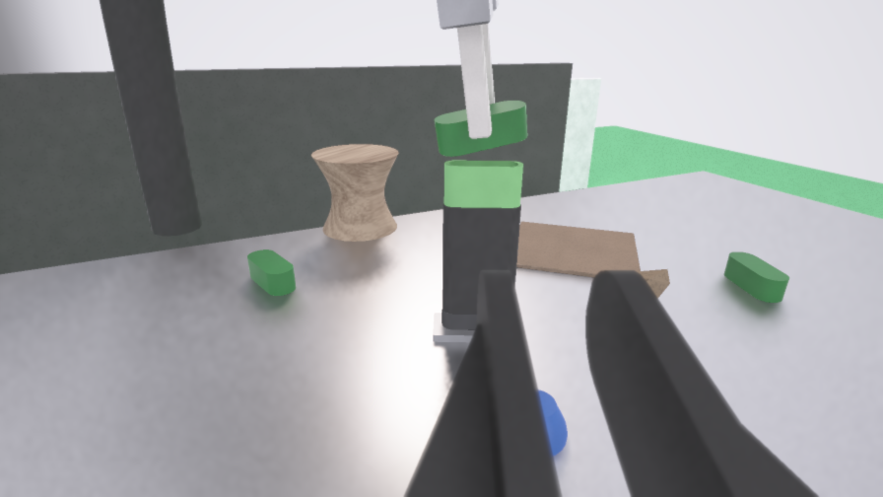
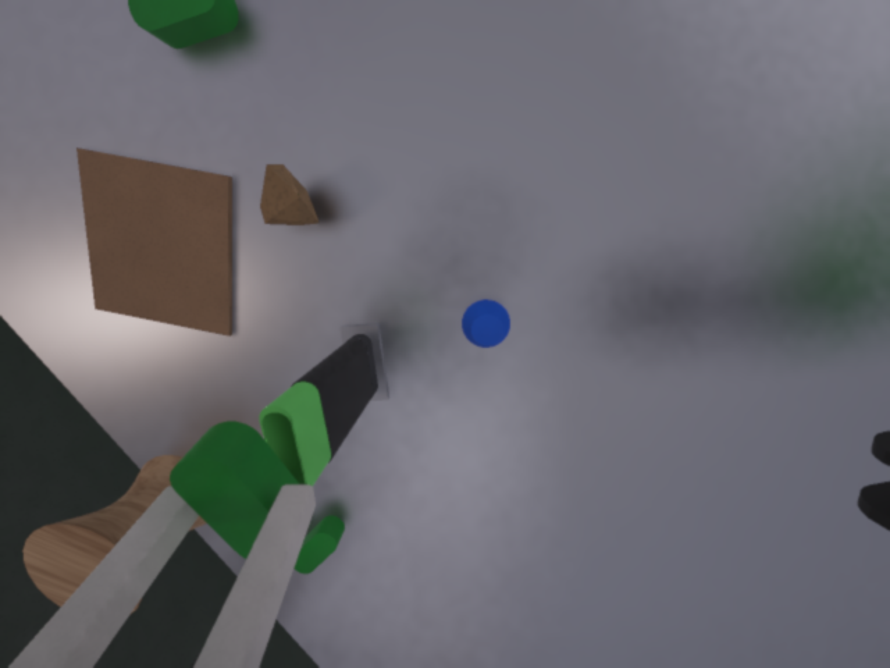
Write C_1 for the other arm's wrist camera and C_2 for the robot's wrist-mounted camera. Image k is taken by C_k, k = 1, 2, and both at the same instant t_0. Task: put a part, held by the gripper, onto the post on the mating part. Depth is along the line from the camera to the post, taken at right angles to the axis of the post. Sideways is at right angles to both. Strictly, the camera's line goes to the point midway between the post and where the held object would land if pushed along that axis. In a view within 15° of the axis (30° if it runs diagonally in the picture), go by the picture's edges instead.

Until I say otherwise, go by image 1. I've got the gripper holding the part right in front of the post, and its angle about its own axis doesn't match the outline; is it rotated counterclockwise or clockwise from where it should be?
It's rotated 16° counterclockwise from where it should be.
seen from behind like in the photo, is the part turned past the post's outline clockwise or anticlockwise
anticlockwise
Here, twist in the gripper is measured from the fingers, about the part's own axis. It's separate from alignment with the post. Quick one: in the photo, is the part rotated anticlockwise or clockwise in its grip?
It's rotated anticlockwise in its grip.
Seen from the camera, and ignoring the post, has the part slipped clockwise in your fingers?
No
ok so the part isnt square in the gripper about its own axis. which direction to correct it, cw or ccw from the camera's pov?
cw
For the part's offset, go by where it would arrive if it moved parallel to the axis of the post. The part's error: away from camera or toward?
Away from the camera.
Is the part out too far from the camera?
Yes
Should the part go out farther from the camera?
No
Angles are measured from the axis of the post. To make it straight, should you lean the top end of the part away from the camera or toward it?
away
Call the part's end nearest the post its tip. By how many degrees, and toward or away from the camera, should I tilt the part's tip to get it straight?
7 degrees, toward the camera.
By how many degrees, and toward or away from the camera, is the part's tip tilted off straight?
7 degrees, away from the camera.
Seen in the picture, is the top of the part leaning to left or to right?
left
